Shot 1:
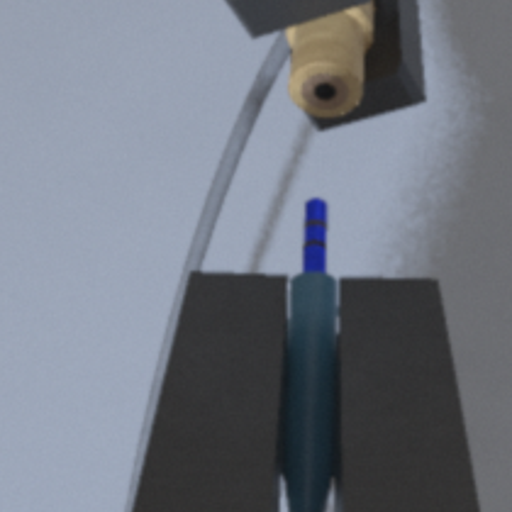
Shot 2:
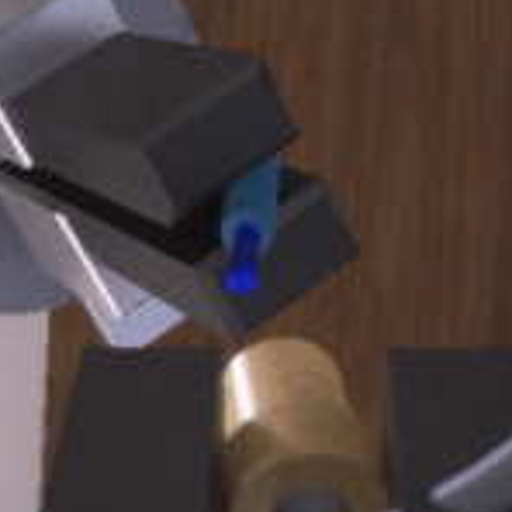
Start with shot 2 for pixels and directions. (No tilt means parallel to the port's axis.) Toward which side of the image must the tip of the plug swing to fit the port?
Right

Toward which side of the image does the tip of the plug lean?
Left

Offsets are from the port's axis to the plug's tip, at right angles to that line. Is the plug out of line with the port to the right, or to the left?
left
